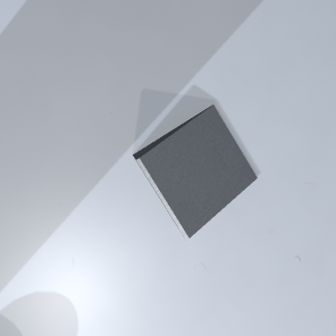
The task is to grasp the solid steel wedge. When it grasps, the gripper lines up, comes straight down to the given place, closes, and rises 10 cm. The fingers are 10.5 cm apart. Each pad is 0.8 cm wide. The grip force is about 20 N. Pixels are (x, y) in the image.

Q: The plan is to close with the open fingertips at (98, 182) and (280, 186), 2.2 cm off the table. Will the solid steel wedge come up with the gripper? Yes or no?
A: No
